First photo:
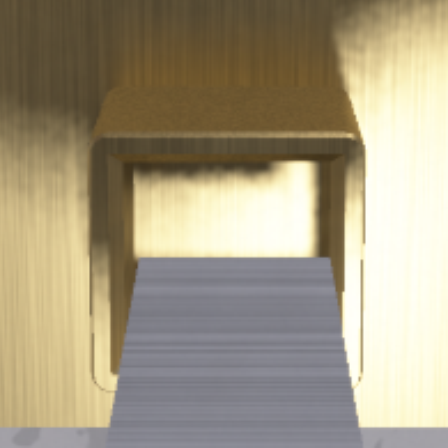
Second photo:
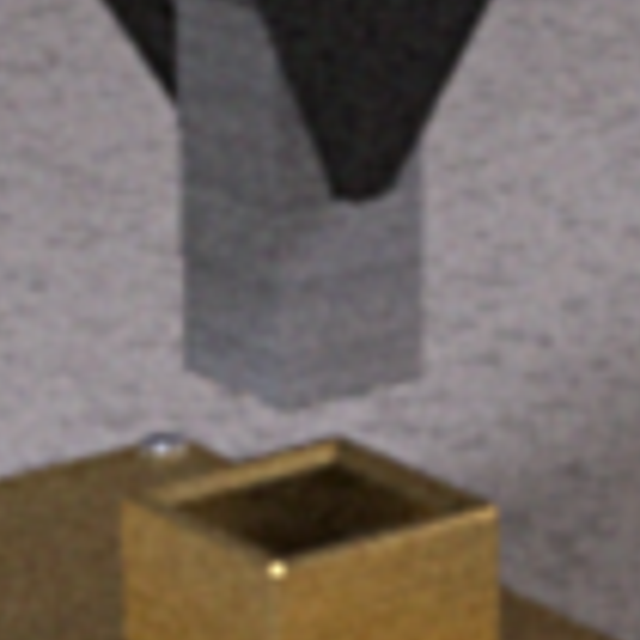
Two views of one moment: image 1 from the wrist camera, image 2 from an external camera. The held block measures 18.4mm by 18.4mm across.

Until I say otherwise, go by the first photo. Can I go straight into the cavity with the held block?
Yes. It's lined up and straight, so guide it straight in.
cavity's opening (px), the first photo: (226, 266)
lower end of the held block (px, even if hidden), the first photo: (234, 344)
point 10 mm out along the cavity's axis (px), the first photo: (226, 311)
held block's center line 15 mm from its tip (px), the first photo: (234, 436)
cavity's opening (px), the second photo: (309, 498)
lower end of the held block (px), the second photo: (304, 375)
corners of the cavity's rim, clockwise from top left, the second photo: (161, 492), (333, 447), (458, 504), (283, 552)
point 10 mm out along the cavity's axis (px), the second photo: (308, 410)
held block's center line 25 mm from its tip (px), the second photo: (300, 149)
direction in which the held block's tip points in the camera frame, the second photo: [0.01, 0.97, 0.22]
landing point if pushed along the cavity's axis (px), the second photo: (306, 502)
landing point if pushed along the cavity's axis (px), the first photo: (234, 275)
